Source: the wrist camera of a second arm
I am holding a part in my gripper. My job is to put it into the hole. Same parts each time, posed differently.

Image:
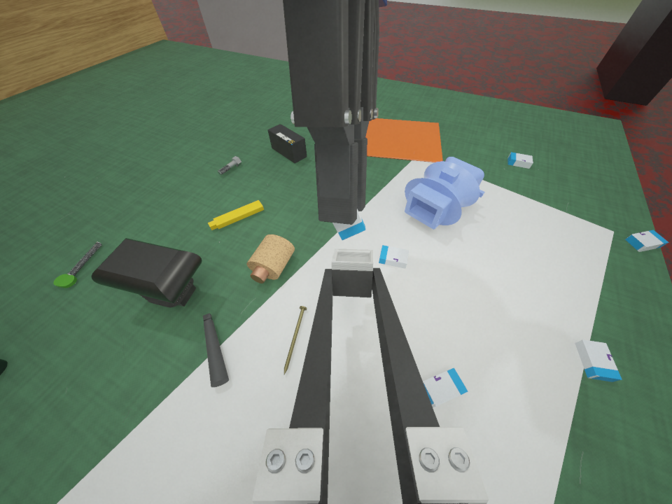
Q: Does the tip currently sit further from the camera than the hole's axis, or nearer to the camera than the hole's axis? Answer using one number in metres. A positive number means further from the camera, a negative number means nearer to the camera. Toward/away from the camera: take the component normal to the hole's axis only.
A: 0.0063
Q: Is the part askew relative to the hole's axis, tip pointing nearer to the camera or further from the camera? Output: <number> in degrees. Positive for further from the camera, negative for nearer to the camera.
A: -1.0
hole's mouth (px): (352, 255)
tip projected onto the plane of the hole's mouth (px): (353, 250)
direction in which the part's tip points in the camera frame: [0.45, 0.80, 0.40]

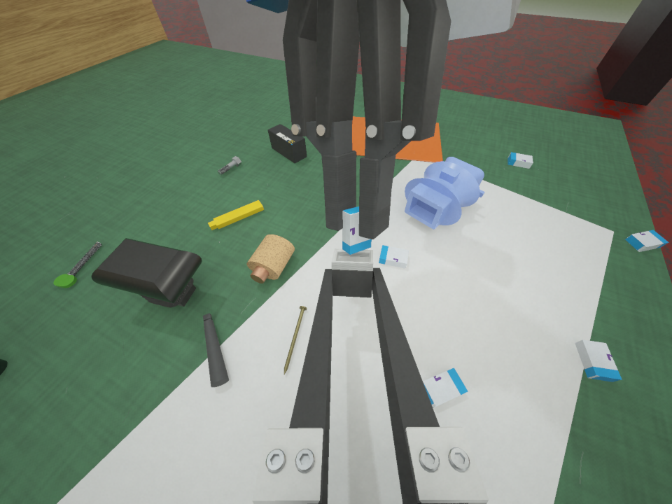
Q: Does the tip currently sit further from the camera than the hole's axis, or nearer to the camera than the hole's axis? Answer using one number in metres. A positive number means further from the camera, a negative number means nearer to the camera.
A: -0.0001
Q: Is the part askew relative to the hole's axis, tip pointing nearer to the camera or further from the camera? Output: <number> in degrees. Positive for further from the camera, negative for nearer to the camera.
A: 0.0
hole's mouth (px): (352, 255)
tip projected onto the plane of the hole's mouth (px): (356, 255)
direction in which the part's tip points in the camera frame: [0.02, 0.87, 0.49]

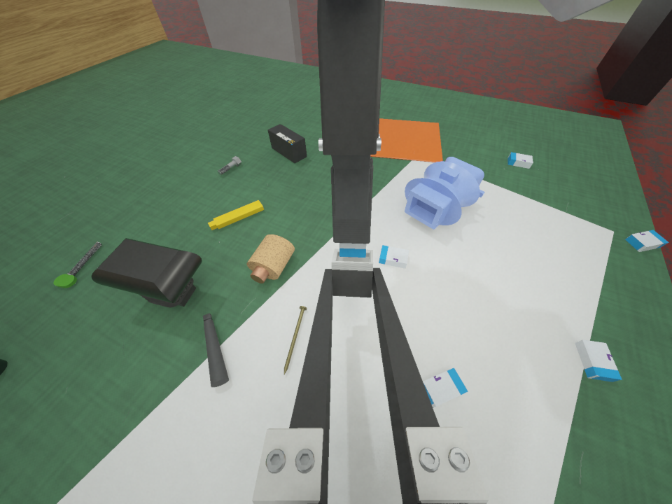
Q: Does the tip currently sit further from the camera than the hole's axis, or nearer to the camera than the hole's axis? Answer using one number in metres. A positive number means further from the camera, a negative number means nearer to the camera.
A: 0.0000
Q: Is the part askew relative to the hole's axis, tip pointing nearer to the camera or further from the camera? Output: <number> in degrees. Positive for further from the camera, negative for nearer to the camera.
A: 0.0
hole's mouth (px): (352, 255)
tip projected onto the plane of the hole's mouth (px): (352, 255)
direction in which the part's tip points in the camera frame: [0.02, 0.87, 0.49]

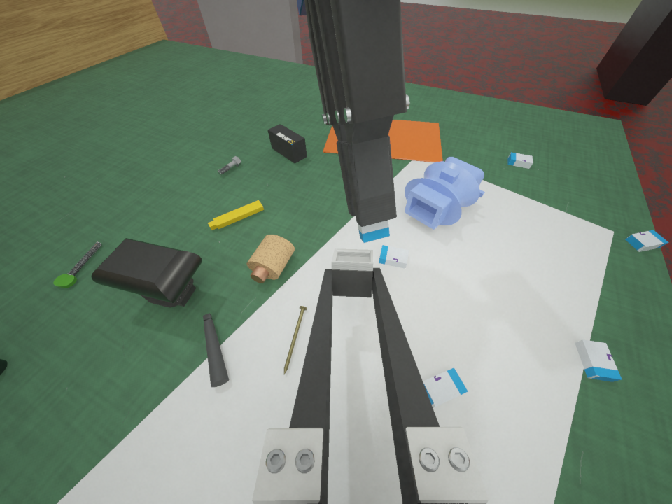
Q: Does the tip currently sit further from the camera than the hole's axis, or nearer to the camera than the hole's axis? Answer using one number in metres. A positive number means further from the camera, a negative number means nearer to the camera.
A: -0.0001
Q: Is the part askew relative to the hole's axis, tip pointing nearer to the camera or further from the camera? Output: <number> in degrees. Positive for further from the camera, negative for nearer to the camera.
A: -0.3
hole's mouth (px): (352, 255)
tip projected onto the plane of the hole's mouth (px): (373, 256)
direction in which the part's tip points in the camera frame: [0.19, 0.87, 0.46]

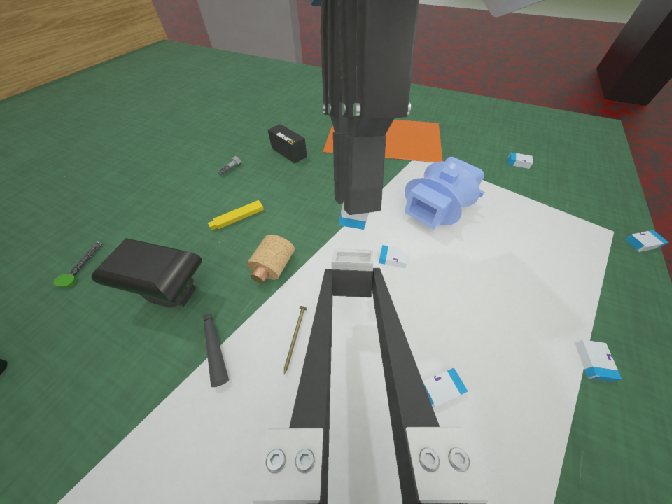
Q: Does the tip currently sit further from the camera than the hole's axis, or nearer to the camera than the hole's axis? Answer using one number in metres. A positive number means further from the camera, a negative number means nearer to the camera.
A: 0.0145
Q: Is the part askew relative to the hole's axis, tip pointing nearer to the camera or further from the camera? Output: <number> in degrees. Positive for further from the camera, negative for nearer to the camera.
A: 1.8
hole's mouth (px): (352, 255)
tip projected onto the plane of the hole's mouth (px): (351, 244)
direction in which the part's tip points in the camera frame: [-0.21, 0.83, 0.51]

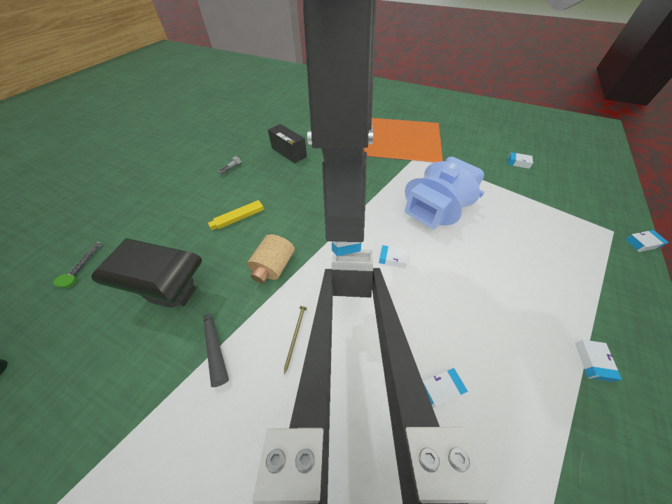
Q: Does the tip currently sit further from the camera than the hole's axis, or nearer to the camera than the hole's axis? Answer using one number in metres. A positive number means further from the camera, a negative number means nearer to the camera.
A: -0.0018
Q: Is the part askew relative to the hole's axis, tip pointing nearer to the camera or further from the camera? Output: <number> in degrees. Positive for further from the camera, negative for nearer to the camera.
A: -0.8
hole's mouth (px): (352, 255)
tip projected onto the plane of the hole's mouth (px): (346, 257)
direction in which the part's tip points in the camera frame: [-0.04, 0.88, 0.48]

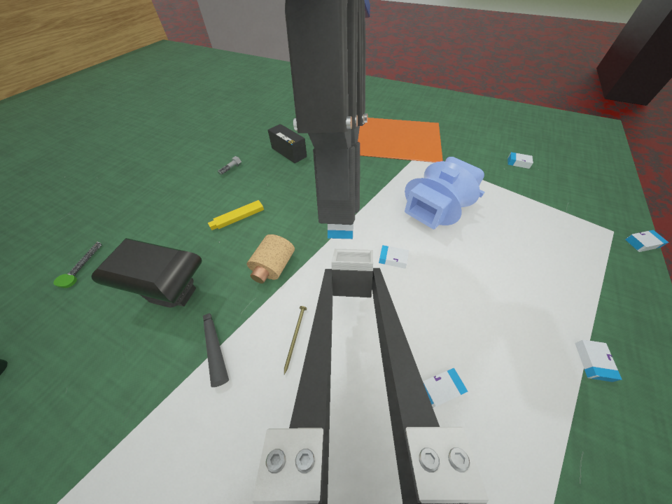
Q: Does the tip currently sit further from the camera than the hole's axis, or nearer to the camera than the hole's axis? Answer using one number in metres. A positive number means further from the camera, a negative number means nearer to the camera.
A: 0.0103
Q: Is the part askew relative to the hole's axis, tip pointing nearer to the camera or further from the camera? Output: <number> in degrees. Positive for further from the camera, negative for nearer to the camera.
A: 1.0
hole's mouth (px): (352, 255)
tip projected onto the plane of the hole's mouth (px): (340, 247)
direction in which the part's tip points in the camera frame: [-0.01, 0.86, 0.51]

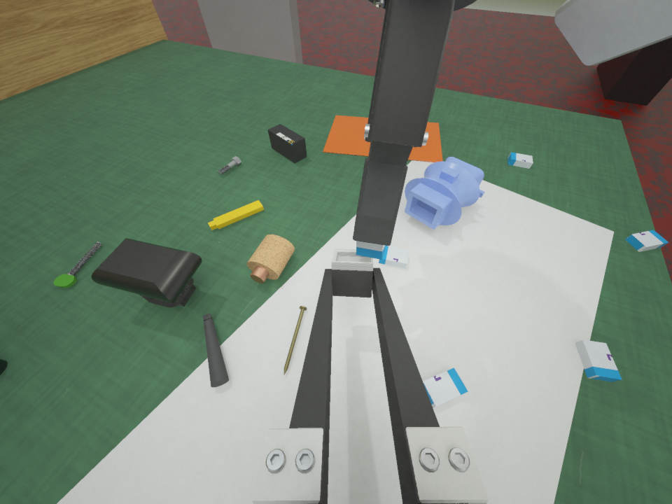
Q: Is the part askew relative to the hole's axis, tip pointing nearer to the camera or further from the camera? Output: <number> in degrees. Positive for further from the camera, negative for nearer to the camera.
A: 5.4
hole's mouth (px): (352, 255)
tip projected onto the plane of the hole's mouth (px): (370, 256)
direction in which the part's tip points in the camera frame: [0.03, 0.82, 0.57]
